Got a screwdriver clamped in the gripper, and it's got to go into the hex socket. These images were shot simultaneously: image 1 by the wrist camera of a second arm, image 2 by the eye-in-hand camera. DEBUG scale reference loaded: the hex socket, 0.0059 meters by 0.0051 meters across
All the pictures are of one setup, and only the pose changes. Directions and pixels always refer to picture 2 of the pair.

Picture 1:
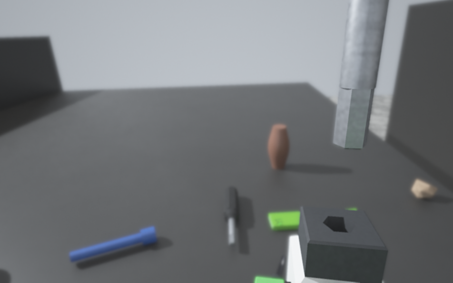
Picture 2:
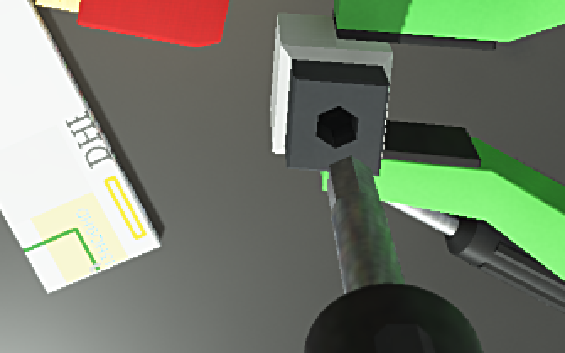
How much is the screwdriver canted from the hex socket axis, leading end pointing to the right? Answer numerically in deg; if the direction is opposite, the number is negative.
0

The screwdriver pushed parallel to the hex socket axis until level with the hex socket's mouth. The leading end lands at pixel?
x=337, y=127

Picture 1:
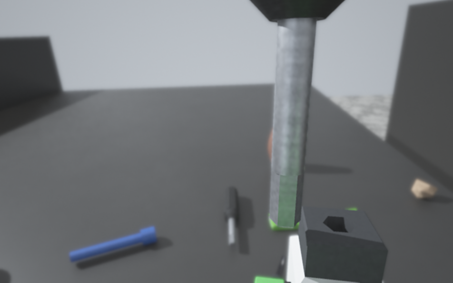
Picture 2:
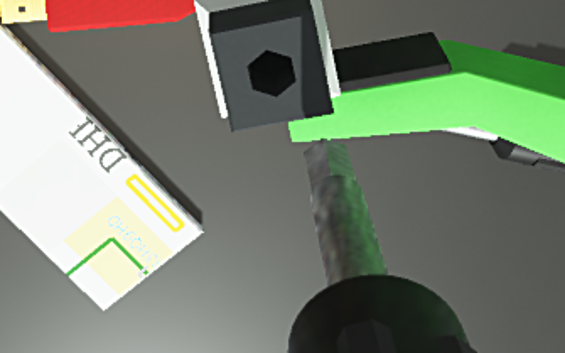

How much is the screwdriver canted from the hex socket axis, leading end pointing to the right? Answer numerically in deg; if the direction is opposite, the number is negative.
0

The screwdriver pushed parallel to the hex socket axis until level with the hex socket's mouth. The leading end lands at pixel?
x=324, y=149

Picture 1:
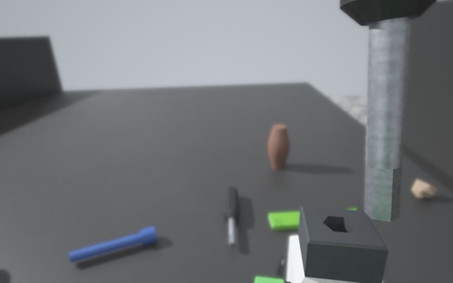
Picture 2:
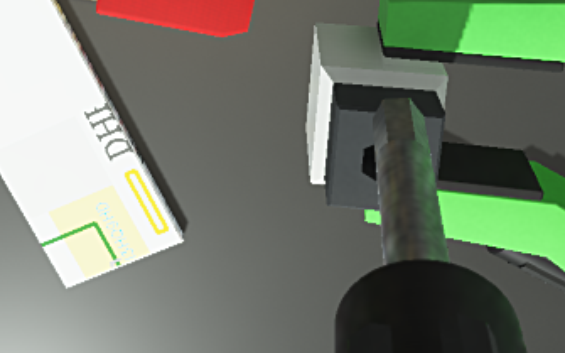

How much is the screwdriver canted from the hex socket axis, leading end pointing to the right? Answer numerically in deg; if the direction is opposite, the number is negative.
4

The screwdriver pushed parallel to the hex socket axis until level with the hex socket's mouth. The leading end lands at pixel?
x=394, y=107

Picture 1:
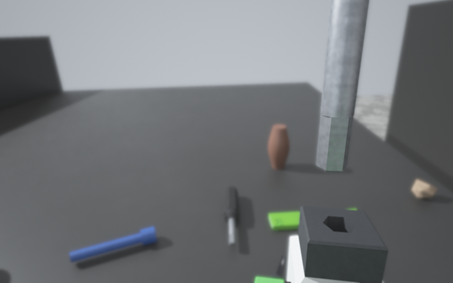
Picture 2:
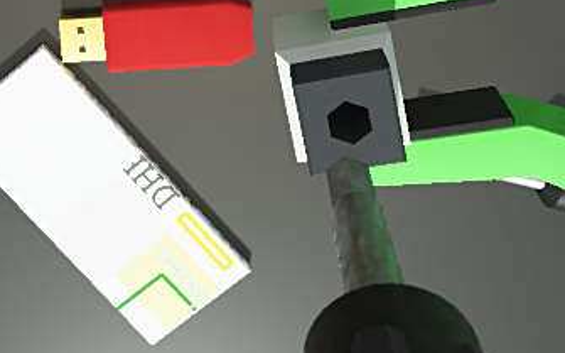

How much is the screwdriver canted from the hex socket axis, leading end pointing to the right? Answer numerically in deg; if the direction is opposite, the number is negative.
0

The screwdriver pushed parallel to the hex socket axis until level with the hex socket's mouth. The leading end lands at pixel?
x=340, y=141

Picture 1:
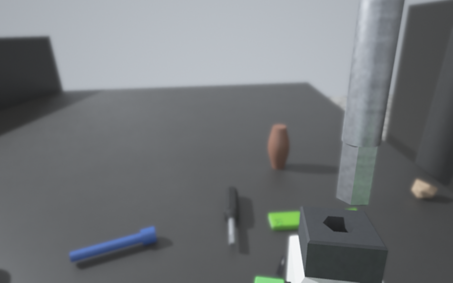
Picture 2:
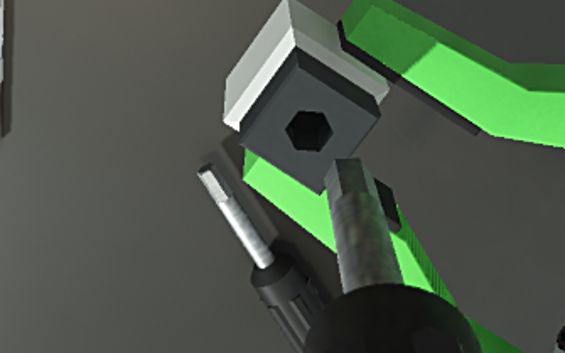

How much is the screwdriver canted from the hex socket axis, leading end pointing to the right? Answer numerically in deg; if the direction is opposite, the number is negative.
0

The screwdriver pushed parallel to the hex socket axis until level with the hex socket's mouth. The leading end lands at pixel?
x=342, y=150
